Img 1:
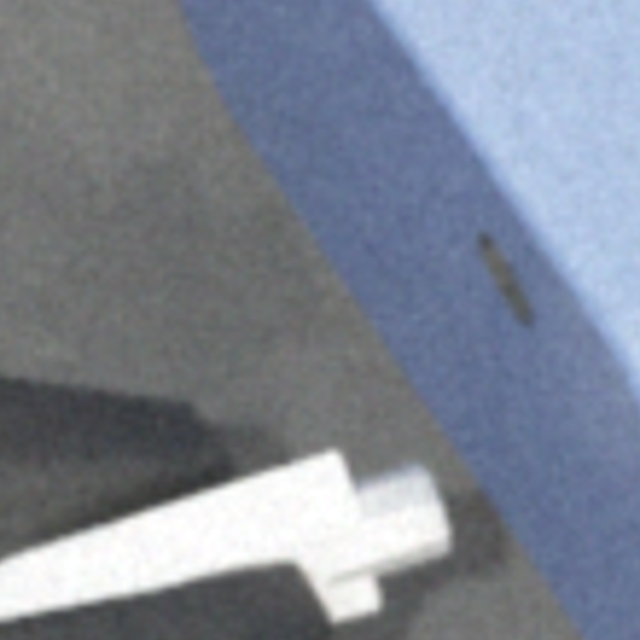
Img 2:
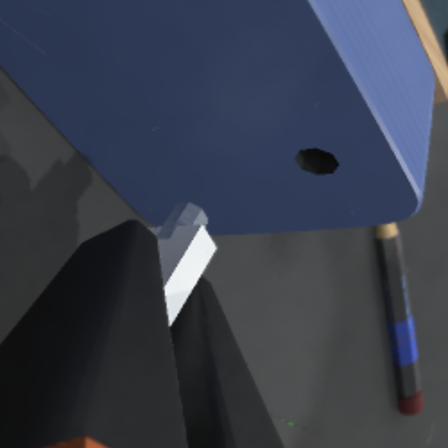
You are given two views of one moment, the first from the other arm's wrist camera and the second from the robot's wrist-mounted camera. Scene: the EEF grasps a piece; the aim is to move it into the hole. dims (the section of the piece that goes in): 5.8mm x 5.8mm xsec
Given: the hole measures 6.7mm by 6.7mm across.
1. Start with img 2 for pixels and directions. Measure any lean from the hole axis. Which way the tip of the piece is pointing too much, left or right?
It points too much to the right.
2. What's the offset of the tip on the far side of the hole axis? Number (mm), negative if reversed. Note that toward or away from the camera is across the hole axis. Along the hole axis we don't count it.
14.1
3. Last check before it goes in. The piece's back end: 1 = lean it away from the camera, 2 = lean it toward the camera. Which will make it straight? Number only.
1
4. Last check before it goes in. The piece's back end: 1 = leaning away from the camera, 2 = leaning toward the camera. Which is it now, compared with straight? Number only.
2
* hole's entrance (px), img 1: [505, 279]
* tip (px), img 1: [436, 507]
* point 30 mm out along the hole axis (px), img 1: [87, 510]
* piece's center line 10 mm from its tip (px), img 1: [294, 551]
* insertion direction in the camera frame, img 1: [0.85, -0.50, 0.18]
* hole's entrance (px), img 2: [316, 161]
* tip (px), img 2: [191, 214]
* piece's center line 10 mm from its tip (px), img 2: [165, 257]
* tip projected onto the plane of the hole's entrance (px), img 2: [204, 178]
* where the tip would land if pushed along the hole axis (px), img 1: [533, 452]
